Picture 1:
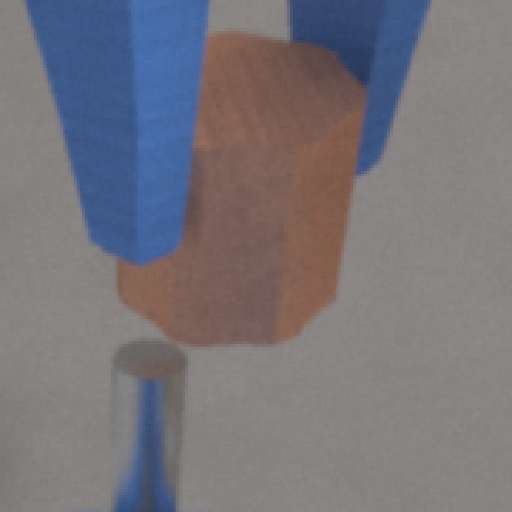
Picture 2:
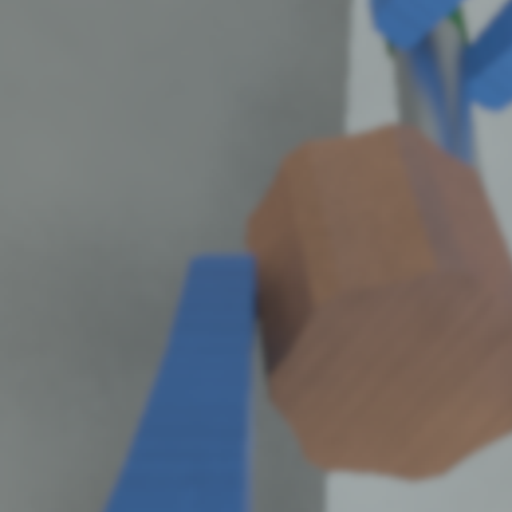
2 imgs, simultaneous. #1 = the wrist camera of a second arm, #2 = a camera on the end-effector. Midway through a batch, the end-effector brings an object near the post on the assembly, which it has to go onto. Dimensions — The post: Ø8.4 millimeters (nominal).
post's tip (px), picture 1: (150, 359)
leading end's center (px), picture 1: (225, 282)
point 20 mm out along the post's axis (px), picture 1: (157, 191)
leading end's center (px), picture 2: (367, 225)
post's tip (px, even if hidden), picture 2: (445, 196)
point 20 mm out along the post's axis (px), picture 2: (462, 334)
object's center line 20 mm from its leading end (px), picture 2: (403, 360)
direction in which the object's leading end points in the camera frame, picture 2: [-0.11, -0.55, 0.83]
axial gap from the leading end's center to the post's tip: 7.9 mm
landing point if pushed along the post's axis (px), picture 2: (364, 175)
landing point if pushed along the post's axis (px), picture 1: (220, 343)

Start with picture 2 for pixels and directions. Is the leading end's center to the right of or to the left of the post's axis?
left

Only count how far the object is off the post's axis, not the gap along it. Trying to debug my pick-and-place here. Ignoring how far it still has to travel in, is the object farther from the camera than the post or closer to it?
Closer

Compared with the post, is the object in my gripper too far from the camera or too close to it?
It's too close to the camera.

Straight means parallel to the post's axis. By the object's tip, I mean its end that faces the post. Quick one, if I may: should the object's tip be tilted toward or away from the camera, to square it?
Toward

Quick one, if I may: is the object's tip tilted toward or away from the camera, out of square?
Away

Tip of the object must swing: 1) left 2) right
2

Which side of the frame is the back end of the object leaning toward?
Right
